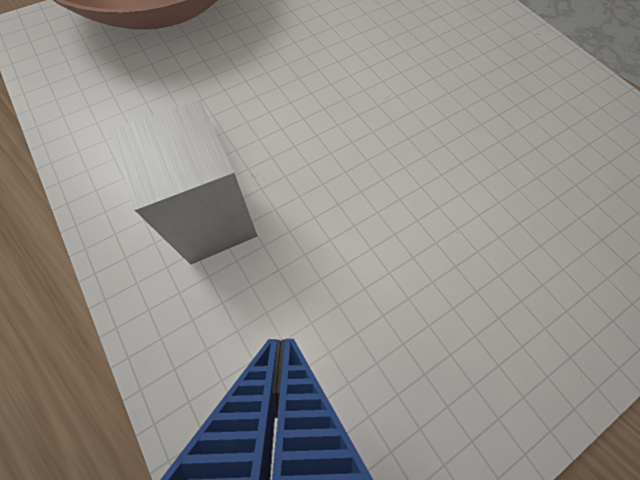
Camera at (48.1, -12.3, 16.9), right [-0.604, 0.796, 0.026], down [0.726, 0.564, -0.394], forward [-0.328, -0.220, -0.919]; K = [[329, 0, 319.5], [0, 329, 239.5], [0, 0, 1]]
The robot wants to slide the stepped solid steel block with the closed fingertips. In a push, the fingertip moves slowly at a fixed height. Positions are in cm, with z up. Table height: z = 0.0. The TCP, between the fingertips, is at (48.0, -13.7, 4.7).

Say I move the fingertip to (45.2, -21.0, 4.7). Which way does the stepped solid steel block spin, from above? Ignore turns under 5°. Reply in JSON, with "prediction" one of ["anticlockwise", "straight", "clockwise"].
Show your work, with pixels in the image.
The push goes from (281, 351) to (192, 188).
In the image, it goes mostly up.
The center of mass is at (191, 180). Projected to the push's height, it's at (176, 154).
The push's line passes through the center of mass.
Pushing up, through the center of mass, slides it with almost no turn.
Answer: {"prediction": "straight"}

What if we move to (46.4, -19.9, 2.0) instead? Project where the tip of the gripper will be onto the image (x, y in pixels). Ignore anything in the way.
(208, 246)

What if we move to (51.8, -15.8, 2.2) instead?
(183, 405)

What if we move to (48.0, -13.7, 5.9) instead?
(278, 348)

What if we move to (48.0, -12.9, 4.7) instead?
(299, 366)

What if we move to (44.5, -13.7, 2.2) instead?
(335, 292)

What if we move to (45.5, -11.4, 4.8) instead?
(374, 334)

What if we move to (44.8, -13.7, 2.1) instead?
(330, 298)
